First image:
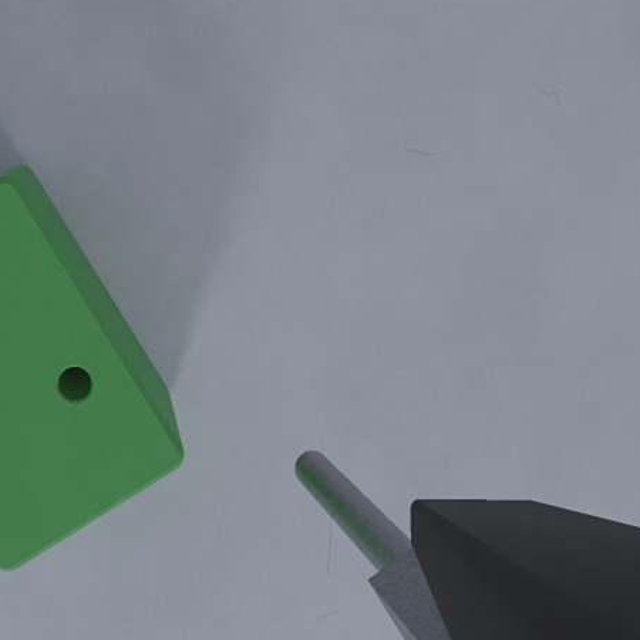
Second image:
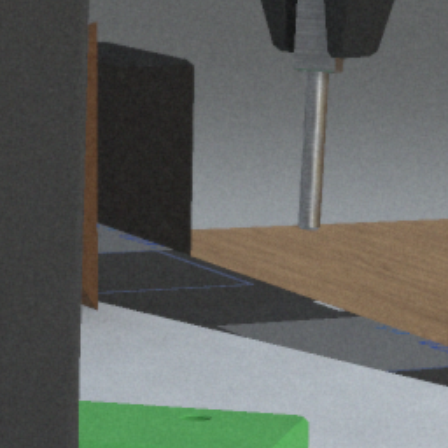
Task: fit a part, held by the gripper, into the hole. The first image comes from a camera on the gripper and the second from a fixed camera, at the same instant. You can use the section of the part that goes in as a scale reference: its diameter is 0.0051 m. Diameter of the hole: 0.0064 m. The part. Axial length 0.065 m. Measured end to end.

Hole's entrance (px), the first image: [74, 384]
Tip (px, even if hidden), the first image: [310, 466]
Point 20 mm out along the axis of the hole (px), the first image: [71, 421]
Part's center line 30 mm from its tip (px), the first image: [400, 562]
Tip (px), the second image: [308, 229]
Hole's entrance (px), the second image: [195, 417]
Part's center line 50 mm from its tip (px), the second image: [321, 11]
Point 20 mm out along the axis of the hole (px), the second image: [197, 329]
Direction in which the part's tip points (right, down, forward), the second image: [-0.07, 0.99, 0.08]
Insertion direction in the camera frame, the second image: [-0.05, 0.98, 0.19]
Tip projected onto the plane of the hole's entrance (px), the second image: [304, 397]
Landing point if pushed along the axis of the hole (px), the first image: [260, 382]
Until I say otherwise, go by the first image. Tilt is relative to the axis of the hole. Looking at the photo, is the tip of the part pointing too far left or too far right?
It's pointing too far left.
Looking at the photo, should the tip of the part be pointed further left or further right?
It should be pointed further right.
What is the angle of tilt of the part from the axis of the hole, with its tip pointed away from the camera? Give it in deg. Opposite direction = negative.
1
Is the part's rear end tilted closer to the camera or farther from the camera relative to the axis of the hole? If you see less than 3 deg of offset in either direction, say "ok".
ok
